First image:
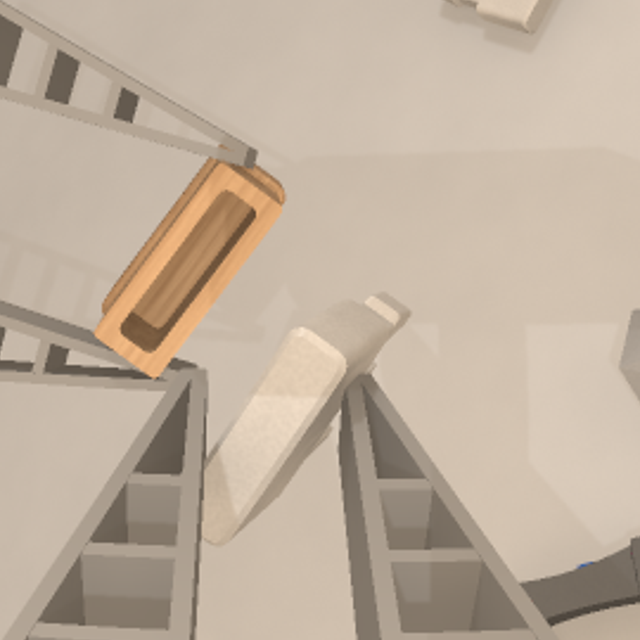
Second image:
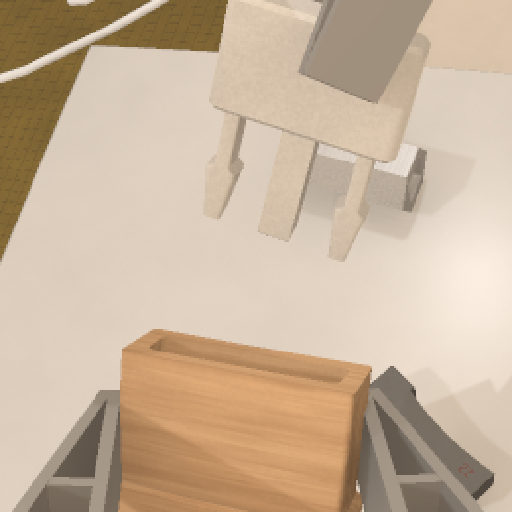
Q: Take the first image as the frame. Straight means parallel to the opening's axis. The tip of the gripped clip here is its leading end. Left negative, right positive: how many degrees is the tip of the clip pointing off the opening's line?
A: 22°
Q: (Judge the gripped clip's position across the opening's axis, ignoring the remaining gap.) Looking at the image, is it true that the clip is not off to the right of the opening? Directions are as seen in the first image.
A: No
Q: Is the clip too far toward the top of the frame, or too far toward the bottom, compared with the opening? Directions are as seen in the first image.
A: Too far toward the bottom
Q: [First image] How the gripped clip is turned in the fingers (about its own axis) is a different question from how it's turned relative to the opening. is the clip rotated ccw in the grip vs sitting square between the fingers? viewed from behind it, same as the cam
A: no
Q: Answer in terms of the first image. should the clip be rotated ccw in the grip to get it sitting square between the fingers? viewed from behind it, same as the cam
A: yes
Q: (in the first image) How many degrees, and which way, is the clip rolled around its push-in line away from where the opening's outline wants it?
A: 4° counterclockwise.
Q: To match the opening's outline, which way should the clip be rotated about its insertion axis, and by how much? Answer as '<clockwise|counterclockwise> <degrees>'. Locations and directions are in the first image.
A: clockwise 4
